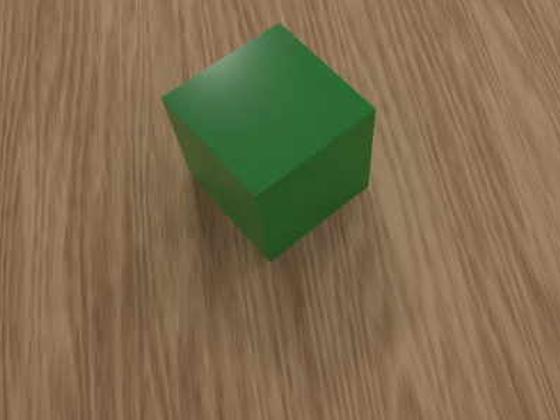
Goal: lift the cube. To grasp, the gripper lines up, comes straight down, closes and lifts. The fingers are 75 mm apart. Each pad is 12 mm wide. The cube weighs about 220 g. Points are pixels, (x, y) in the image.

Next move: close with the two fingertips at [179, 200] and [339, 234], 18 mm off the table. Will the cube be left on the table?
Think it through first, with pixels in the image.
Way in: clear.
The fingers overlap it by 45 mm from their tips.
They meet a corner or a slope.
That's too steep for friction to hold.
Answer: Yes.
